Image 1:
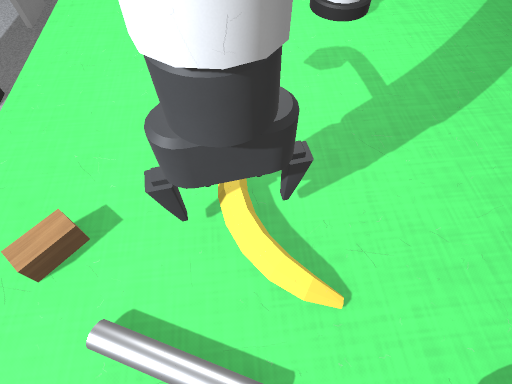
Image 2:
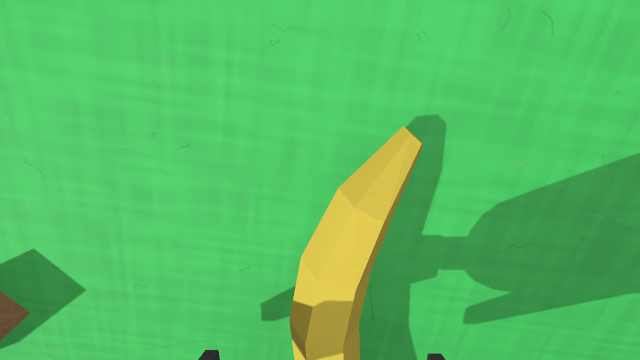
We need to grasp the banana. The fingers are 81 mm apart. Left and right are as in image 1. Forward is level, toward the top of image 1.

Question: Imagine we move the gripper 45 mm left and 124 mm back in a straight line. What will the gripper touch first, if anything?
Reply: The banana
